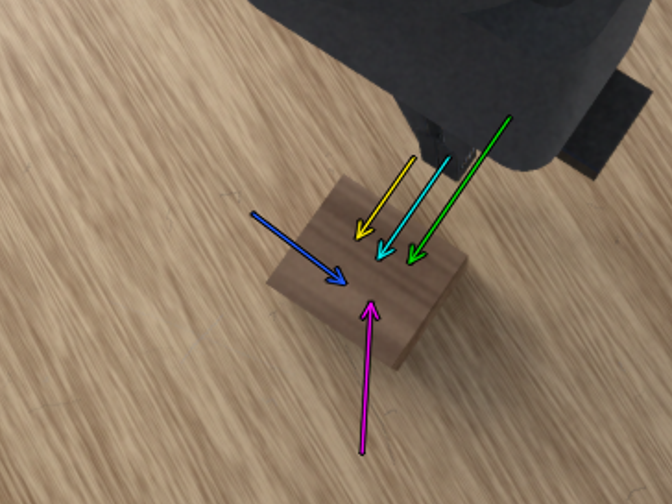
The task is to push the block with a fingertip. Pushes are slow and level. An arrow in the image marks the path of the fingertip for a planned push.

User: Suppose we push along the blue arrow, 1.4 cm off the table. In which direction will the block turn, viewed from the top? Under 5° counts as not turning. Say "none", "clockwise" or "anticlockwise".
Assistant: anticlockwise
